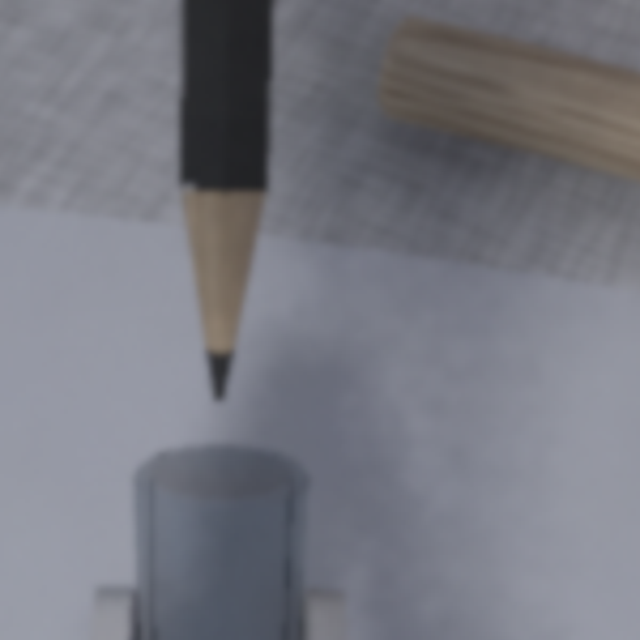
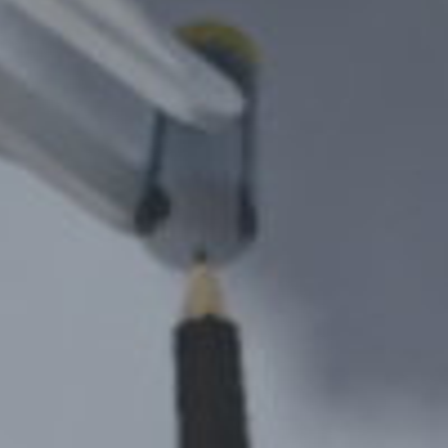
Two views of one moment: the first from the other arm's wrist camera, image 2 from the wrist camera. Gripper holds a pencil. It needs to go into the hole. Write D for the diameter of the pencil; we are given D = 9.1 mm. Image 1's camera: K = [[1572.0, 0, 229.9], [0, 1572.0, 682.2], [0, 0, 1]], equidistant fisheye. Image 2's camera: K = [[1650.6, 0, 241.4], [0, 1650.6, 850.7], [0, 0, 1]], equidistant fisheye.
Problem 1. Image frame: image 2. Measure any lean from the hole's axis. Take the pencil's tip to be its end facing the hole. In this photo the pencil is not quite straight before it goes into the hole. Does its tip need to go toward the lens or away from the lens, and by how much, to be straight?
Away from the lens, 3°
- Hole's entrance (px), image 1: [221, 472]
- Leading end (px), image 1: [218, 400]
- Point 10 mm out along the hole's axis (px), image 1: [223, 370]
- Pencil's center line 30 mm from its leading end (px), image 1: [226, 72]
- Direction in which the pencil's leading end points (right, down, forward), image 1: [-0.02, 0.91, 0.41]
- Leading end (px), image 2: [200, 250]
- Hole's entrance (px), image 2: [195, 224]
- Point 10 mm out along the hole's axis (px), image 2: [193, 262]
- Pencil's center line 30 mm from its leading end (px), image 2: [209, 394]
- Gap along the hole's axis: 6.8 mm
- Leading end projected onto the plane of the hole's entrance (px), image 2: [201, 224]
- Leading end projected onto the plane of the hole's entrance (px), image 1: [217, 470]

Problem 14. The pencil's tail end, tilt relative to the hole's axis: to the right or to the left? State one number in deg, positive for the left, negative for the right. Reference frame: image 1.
0
